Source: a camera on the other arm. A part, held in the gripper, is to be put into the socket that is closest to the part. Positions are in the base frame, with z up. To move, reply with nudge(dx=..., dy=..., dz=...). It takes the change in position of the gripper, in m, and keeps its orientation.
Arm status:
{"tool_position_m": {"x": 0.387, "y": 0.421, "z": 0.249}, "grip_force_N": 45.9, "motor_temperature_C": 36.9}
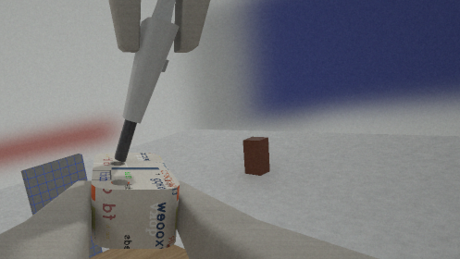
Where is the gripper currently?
{"x": 0.387, "y": 0.421, "z": 0.249}
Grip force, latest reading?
45.9 N
